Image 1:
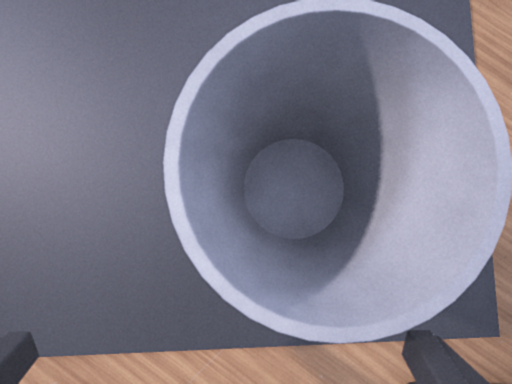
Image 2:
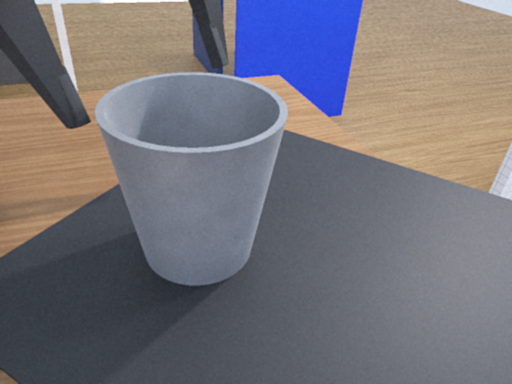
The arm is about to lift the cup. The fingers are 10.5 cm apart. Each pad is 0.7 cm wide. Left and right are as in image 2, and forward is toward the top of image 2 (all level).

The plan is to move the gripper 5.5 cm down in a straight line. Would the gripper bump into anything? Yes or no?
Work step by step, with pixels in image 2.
Path of the gripper's tip: [162, 91] to [168, 171]
Height above the table: 7.0 cm to 1.5 cm
Nothing is in the way.
Answer: No
